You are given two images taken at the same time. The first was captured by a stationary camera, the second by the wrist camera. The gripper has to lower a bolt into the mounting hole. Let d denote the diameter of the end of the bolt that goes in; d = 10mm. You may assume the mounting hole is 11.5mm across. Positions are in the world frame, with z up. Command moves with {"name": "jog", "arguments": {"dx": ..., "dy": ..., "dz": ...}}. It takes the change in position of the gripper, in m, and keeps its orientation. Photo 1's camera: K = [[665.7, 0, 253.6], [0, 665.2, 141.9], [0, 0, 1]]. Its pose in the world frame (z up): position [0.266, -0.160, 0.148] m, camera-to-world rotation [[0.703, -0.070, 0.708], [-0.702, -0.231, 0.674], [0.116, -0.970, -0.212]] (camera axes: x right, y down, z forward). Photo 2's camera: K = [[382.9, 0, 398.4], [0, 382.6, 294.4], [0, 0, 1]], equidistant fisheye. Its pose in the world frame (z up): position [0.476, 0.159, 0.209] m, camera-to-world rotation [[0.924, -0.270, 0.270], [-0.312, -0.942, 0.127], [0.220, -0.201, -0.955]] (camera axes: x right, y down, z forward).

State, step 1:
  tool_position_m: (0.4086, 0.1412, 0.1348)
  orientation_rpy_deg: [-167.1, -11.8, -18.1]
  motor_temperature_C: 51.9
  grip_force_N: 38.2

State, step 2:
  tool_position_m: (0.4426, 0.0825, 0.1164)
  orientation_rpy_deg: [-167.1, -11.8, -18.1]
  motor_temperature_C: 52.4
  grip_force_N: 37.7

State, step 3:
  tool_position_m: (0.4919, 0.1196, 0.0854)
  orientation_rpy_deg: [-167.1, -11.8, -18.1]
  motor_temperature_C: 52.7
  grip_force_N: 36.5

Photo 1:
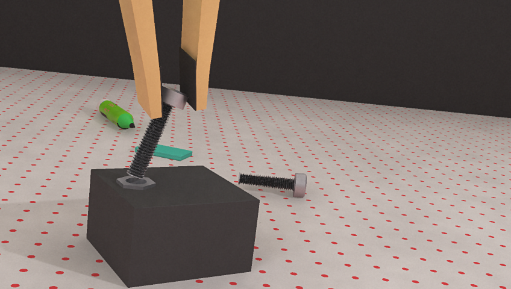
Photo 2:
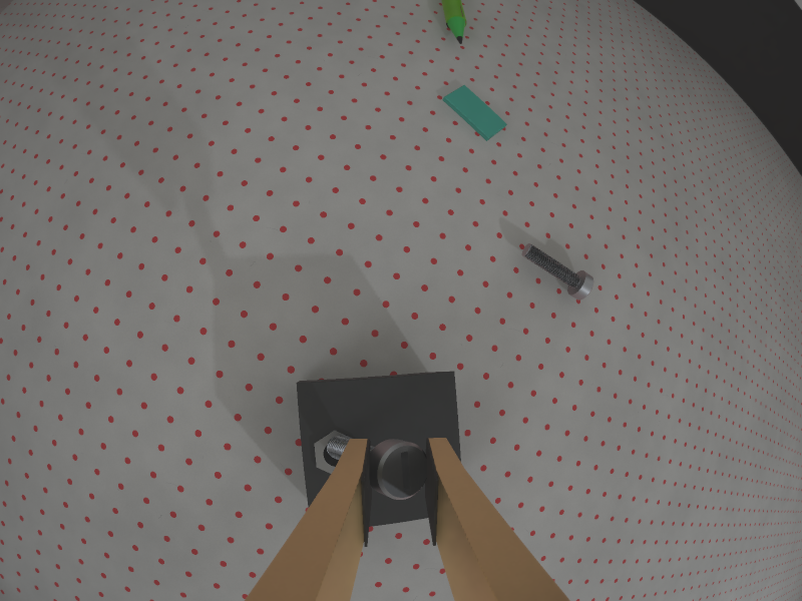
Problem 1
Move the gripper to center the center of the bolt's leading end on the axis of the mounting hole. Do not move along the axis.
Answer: {"name": "jog", "arguments": {"dx": -0.0011, "dy": -0.0033, "dz": 0.0000}}
